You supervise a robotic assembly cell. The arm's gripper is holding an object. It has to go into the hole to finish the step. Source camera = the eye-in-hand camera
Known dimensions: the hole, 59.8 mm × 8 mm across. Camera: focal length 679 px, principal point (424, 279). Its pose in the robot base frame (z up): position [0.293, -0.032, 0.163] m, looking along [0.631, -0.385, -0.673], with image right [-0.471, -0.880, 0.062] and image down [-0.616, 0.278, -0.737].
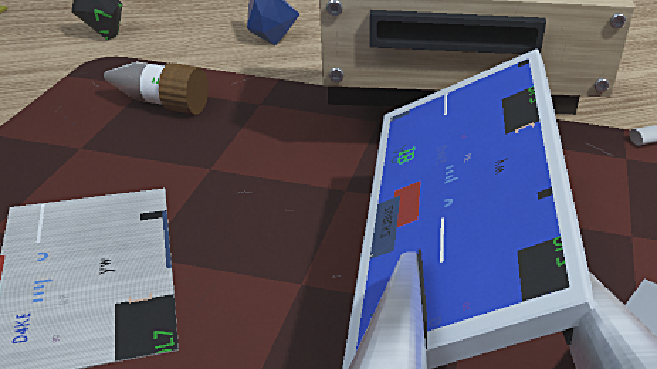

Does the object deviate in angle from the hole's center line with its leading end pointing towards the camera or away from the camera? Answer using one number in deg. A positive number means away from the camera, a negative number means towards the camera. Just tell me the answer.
+1.3
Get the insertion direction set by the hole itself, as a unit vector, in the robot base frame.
[0.90, -0.44, 0.00]
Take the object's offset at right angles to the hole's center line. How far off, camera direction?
9.3 mm too far from the camera.
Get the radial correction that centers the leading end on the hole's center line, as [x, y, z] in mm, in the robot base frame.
[0.1, 0.3, 9.5]
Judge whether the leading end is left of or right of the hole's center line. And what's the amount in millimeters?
left, 2.2 mm
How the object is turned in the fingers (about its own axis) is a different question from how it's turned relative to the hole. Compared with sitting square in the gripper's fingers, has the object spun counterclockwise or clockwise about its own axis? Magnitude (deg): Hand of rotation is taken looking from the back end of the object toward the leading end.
counterclockwise, 26.6 degrees
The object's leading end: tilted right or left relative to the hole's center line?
right
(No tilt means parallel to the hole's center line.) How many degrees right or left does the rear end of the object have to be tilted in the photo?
4.3° right.
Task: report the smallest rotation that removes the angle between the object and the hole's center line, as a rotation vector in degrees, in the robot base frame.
[0, 0, 4]
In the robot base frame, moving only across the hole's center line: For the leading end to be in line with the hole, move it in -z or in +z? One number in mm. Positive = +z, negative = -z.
+9.5
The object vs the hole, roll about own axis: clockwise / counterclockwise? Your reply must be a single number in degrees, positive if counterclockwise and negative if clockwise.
+29.6
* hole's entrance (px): (457, 34)
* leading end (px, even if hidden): (461, 91)
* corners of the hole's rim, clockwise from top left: (376, 20), (539, 27), (535, 48), (376, 41)
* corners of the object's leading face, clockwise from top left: (385, 115), (536, 49), (542, 65), (393, 128)
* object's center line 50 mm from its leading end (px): (462, 169)
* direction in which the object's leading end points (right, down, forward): [0.04, -0.67, 0.74]
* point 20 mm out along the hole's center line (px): (462, 58)
